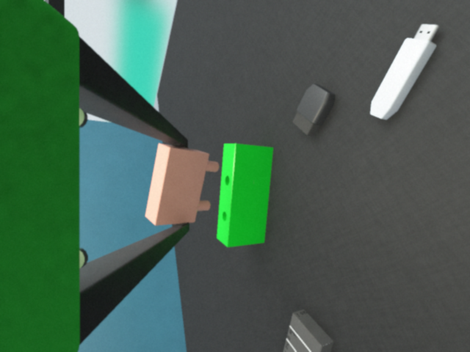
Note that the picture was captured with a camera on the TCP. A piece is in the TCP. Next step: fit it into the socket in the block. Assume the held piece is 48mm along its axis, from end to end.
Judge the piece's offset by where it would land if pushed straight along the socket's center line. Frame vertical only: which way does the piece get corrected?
Toward the bottom

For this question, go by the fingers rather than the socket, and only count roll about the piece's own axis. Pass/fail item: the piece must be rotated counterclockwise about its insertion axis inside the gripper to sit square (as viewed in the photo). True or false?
True

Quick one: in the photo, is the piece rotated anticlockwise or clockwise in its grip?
It's rotated clockwise in its grip.

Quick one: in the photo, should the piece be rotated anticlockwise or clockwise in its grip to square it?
It should be rotated anticlockwise in its grip.

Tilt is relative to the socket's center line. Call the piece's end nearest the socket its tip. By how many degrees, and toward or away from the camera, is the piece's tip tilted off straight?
17 degrees, away from the camera.

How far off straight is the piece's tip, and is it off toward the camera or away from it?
17°, away from the camera

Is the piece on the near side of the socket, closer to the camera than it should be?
Yes

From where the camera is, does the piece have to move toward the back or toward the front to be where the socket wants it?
back

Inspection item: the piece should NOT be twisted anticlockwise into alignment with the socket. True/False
False

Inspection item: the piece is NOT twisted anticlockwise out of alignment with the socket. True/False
True

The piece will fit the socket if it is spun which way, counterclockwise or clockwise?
counterclockwise
